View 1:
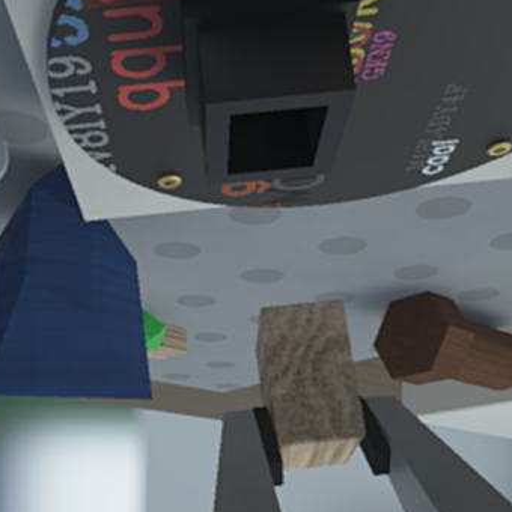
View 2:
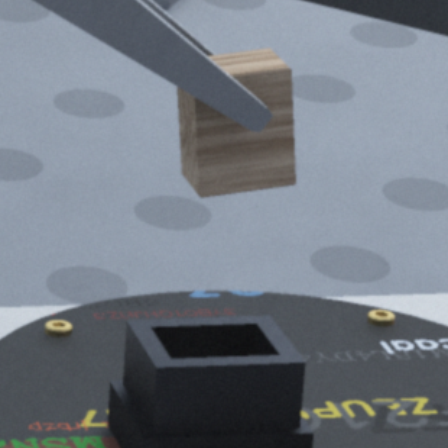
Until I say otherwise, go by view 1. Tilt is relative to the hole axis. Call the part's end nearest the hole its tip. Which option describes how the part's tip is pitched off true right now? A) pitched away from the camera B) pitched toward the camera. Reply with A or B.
A
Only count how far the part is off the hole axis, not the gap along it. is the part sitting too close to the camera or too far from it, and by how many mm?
too far from the camera, 2.3 mm
